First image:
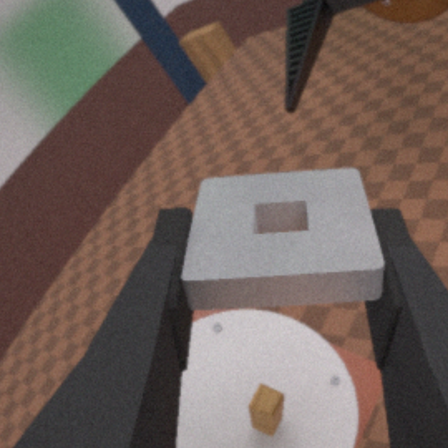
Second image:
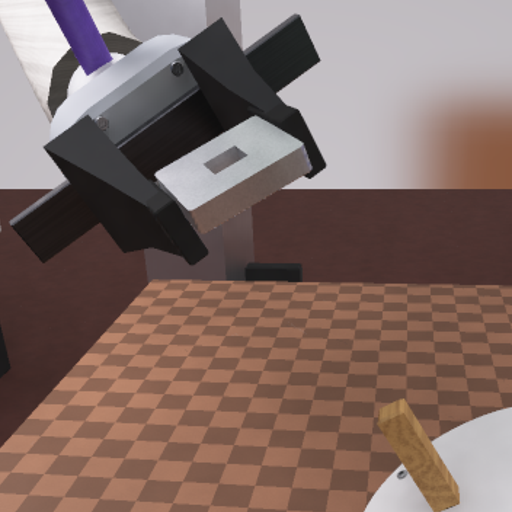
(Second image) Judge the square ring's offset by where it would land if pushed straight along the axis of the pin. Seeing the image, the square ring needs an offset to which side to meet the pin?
The right
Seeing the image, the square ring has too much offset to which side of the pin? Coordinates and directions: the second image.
The left
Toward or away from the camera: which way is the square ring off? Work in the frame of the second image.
Toward the camera
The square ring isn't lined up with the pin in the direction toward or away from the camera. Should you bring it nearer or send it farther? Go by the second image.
Farther
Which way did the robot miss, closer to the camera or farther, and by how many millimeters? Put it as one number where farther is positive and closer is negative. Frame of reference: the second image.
-9.8 mm
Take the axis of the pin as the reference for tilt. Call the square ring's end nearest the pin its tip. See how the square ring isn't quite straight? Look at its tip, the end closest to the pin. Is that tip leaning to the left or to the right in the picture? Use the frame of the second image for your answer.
Left
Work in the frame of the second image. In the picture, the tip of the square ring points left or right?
left
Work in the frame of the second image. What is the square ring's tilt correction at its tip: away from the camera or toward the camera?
The tip needs 20.3° toward the camera.
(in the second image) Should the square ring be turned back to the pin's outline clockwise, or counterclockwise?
clockwise
